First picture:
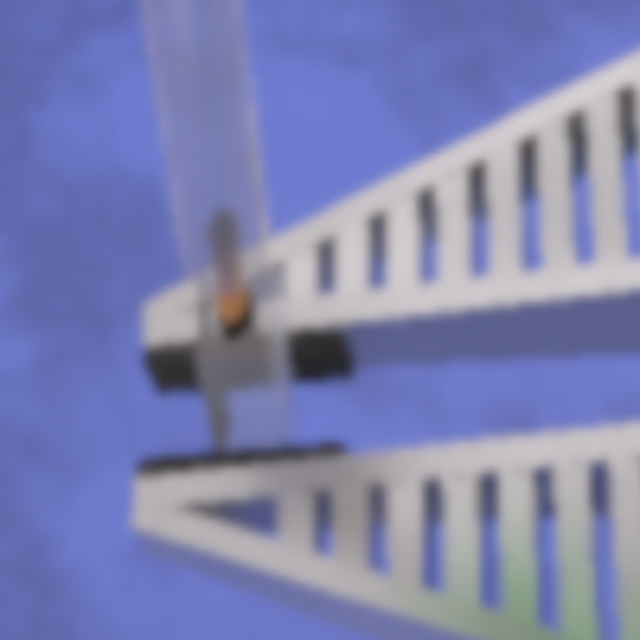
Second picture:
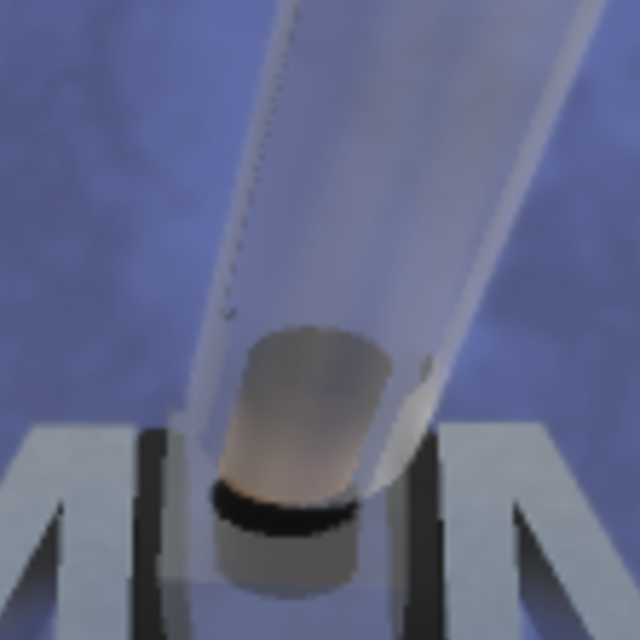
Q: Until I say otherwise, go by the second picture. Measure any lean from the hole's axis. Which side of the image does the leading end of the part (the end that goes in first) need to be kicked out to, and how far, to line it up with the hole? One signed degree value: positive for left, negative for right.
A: -7.2°
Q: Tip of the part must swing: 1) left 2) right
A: 2
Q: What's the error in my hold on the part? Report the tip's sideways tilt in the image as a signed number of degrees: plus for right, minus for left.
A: -7.2°
